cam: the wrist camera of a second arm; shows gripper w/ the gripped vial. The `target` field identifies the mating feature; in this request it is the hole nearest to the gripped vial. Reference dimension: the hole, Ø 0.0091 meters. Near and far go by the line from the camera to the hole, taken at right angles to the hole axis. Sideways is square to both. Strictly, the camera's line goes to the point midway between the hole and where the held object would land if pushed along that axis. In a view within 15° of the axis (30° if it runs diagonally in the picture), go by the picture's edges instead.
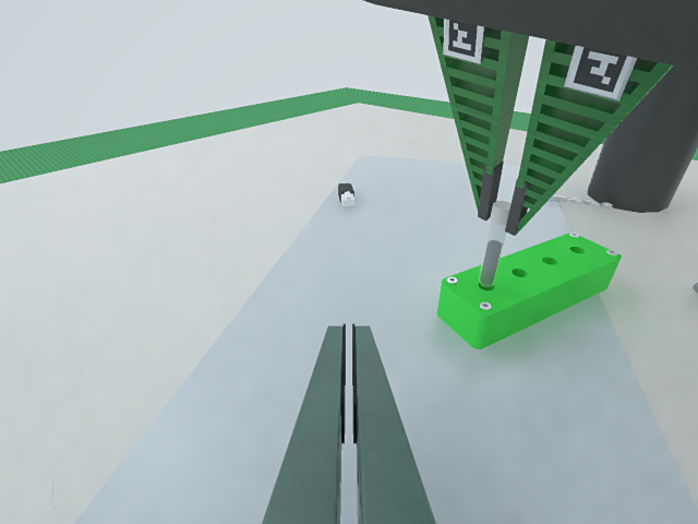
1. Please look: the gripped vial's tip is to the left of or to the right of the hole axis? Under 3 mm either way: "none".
none
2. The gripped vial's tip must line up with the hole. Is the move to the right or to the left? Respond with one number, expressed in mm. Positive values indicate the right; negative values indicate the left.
0.6
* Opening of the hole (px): (486, 286)
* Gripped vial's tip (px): (485, 285)
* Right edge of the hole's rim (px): (494, 287)
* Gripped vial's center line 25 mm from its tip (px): (493, 248)
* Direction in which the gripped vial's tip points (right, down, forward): [0.01, 0.84, 0.55]
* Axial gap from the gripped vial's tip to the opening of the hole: 1.2 mm
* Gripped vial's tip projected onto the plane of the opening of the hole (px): (485, 287)
